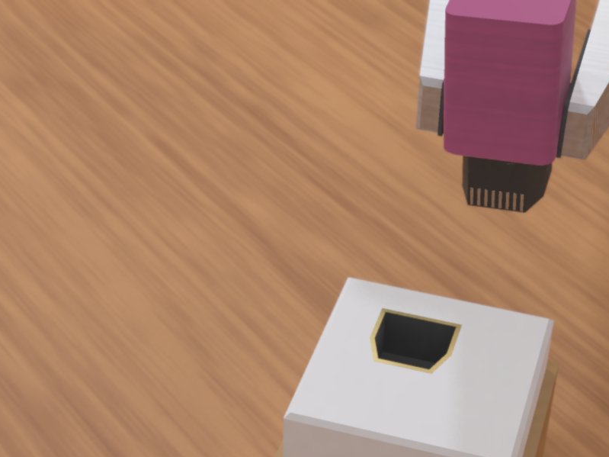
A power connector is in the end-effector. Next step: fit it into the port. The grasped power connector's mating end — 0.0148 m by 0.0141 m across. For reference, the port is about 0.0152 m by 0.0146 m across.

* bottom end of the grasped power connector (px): (504, 187)
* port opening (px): (412, 341)
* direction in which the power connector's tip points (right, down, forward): [0.04, 0.78, 0.62]
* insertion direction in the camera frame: [-0.03, 0.77, 0.64]
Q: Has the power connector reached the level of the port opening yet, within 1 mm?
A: no
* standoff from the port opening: 45 mm
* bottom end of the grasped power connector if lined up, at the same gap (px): (427, 157)
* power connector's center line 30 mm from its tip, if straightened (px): (522, 40)
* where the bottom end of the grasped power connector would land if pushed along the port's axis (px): (480, 373)
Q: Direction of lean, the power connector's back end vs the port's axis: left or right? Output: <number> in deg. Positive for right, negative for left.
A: -4
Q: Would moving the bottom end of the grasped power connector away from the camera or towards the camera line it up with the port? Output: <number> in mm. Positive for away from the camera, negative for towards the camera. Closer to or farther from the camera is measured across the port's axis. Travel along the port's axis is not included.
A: 7
